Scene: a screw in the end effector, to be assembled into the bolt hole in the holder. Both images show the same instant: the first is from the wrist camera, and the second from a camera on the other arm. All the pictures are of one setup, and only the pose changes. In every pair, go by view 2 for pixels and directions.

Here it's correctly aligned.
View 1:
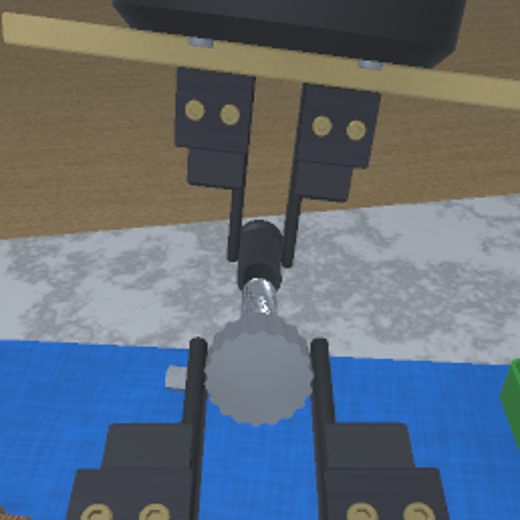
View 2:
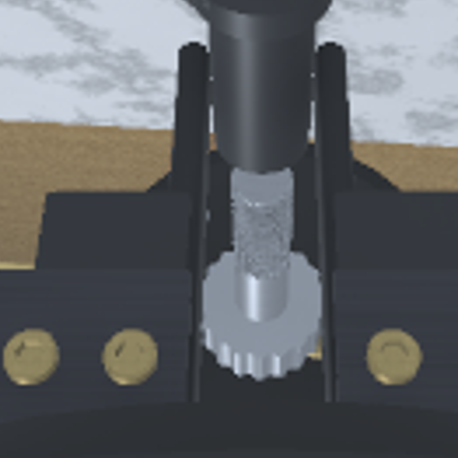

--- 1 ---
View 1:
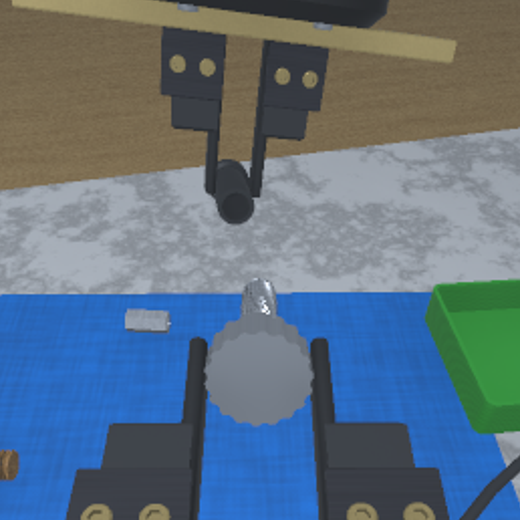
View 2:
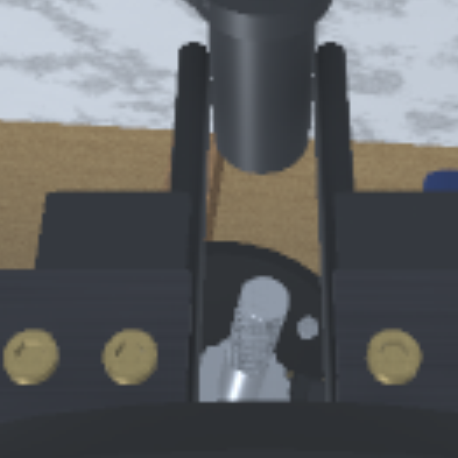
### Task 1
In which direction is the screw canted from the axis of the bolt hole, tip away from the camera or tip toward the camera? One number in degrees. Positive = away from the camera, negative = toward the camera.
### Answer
+3.2
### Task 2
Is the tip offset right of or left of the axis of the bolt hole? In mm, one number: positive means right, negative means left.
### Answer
+0.5
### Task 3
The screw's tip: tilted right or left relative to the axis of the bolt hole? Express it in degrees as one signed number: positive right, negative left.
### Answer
+8.4
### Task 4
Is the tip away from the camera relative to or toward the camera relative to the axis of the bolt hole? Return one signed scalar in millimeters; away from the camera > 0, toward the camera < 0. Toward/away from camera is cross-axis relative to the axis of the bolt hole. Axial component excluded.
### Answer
+4.3

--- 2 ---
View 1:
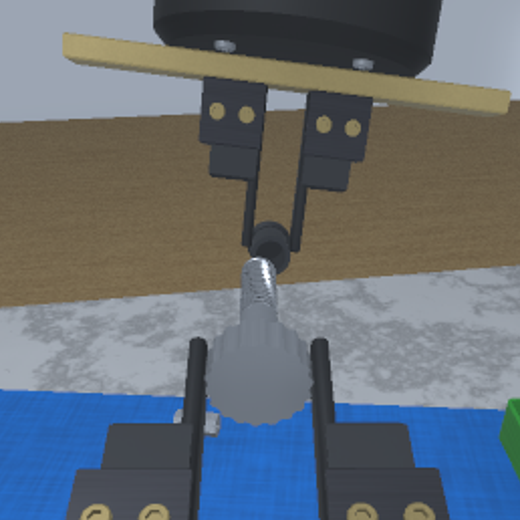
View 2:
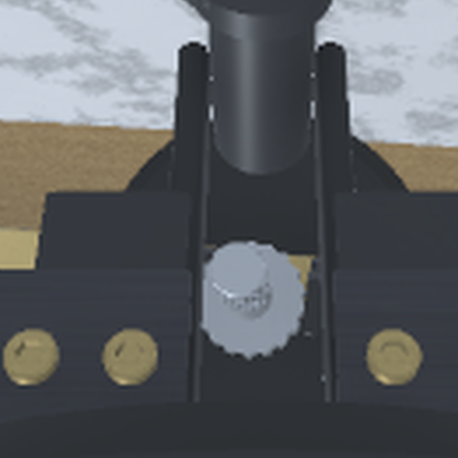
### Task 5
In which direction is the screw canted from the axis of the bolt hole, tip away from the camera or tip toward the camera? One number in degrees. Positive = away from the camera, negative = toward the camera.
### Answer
-20.0
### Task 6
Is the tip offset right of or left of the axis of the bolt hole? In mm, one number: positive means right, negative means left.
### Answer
-3.5
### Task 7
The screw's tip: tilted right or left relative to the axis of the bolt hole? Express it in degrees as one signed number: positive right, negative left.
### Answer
-2.8
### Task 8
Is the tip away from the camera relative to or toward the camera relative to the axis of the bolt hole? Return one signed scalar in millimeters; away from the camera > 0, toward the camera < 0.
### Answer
-0.8

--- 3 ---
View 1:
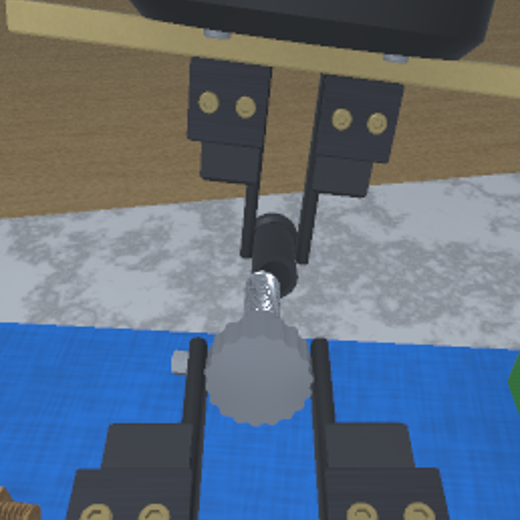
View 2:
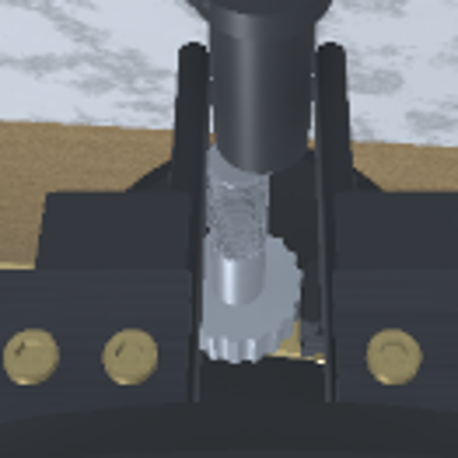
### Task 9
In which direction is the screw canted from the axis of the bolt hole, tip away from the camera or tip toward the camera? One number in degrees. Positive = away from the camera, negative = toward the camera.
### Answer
-0.9
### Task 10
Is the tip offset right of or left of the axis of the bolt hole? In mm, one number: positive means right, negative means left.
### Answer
-2.9
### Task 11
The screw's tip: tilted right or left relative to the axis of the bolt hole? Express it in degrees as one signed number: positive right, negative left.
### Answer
+1.2
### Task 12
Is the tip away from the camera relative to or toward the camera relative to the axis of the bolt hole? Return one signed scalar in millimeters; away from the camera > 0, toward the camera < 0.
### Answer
+0.2
